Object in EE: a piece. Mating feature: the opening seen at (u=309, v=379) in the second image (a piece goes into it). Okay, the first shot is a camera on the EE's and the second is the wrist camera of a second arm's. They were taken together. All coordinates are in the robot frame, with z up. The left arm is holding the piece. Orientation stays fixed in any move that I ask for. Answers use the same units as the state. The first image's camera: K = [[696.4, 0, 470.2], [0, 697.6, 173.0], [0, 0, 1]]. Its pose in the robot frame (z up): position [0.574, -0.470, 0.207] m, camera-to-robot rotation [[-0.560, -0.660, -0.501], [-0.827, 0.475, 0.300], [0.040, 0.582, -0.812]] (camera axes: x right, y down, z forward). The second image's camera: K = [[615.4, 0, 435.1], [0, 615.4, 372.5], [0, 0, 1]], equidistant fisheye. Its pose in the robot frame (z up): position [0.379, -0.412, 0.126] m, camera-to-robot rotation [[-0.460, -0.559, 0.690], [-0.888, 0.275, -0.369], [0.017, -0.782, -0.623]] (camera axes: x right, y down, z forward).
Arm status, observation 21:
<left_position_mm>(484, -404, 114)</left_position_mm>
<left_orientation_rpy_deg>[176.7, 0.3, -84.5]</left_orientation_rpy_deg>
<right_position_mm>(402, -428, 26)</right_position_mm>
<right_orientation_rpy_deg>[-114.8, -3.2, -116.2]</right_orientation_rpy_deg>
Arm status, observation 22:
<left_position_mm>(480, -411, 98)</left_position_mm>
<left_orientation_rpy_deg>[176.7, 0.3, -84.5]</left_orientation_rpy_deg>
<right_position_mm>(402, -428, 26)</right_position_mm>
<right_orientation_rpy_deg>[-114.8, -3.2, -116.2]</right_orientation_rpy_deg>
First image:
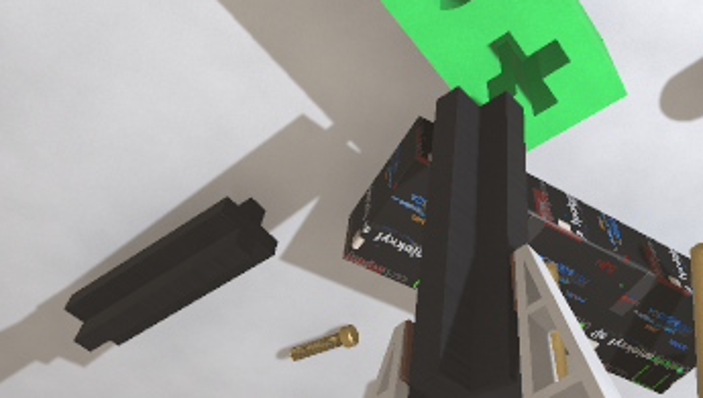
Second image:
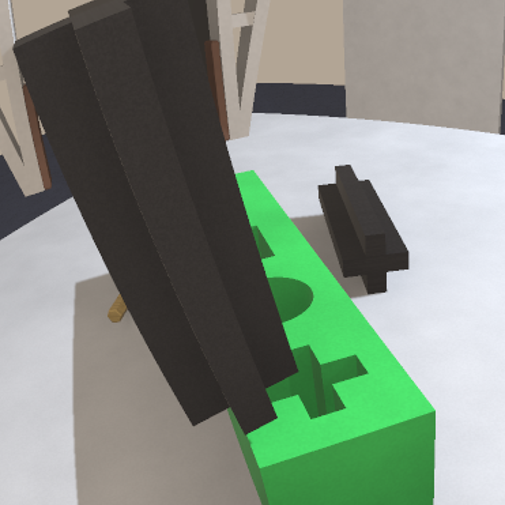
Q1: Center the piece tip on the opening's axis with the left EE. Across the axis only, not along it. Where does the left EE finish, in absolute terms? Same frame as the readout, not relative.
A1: (482, -427, 98)
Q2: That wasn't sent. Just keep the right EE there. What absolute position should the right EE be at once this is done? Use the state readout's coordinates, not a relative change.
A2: (402, -428, 26)
